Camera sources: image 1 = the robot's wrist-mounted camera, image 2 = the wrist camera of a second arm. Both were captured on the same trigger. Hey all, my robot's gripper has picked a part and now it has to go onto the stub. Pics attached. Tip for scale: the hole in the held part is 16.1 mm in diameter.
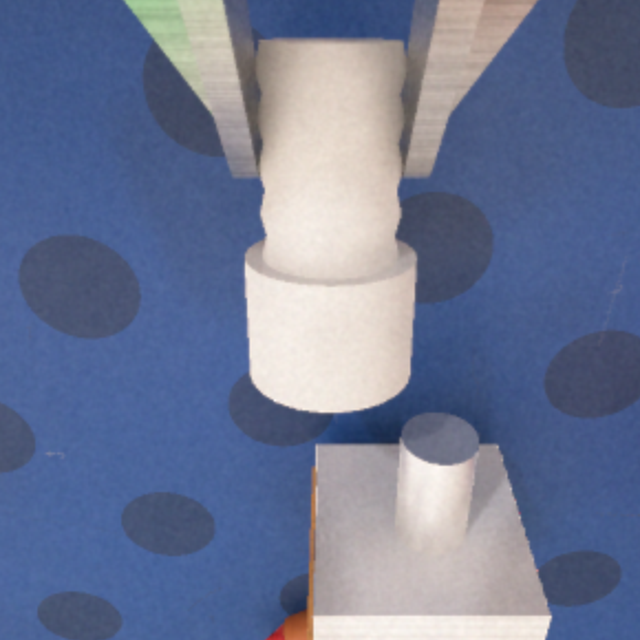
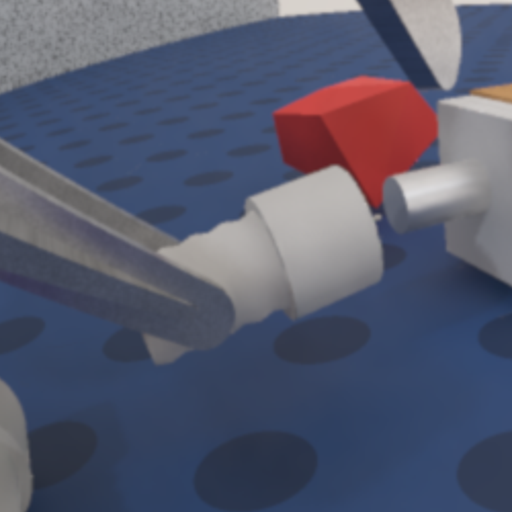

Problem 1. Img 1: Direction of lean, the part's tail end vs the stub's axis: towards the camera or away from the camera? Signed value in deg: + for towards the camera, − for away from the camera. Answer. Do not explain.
-7
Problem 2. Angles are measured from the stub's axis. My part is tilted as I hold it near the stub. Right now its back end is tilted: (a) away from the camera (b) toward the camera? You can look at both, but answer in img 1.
a
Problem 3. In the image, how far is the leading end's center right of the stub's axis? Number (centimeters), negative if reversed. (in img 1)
-2.0
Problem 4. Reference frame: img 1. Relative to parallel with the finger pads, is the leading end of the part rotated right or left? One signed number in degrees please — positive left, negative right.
0
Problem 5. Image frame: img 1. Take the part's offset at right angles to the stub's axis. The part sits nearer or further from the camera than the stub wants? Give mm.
Nearer, 8 mm.
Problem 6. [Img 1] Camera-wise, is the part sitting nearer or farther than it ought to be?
nearer
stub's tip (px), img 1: (440, 437)
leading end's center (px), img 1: (330, 369)
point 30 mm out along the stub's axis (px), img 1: (455, 304)
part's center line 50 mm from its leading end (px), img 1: (331, 53)
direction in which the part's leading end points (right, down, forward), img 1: [0.00, 0.91, 0.41]
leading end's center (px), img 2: (354, 224)
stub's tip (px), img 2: (395, 205)
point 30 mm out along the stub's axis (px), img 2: (286, 233)
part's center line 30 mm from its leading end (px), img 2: (229, 277)
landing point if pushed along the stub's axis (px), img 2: (433, 204)
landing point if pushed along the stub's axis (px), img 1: (330, 457)
